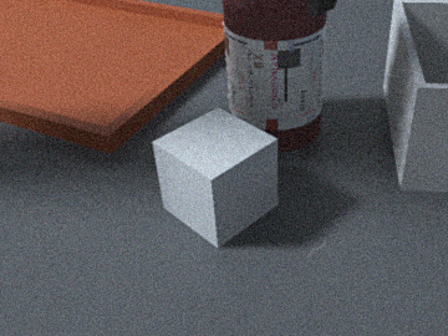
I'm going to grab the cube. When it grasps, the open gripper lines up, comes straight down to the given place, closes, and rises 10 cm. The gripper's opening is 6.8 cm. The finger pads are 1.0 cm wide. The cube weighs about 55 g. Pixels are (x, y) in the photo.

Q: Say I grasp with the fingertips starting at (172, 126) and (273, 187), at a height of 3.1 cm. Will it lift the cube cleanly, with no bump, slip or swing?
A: Yes
